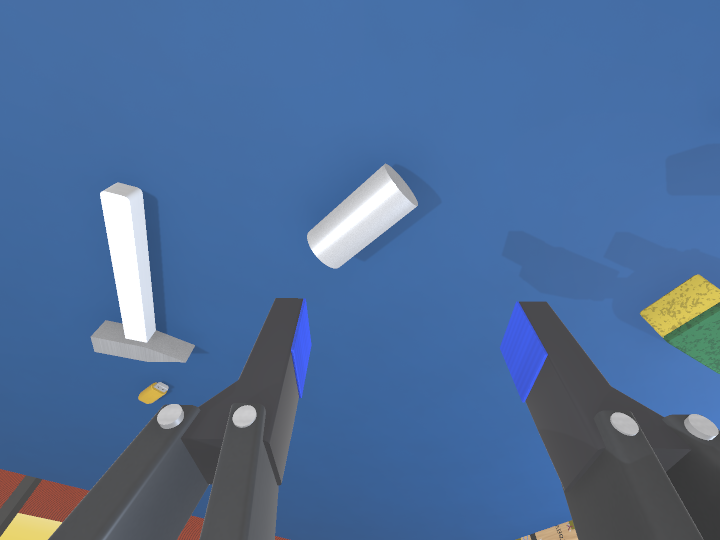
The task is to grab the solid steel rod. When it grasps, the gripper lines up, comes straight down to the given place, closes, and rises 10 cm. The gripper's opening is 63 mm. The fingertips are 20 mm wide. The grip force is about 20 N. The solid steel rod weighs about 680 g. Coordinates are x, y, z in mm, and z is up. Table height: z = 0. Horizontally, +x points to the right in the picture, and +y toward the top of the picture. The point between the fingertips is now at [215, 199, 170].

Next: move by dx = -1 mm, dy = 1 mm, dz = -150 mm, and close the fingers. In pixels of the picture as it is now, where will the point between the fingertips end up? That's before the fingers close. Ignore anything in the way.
[386, 167]

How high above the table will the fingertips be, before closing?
21 mm

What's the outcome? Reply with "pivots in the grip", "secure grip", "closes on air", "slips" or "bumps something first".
slips

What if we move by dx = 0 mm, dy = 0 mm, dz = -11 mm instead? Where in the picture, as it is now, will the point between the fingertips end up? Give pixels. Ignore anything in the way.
[404, 300]

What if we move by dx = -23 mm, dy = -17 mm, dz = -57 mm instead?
[346, 265]
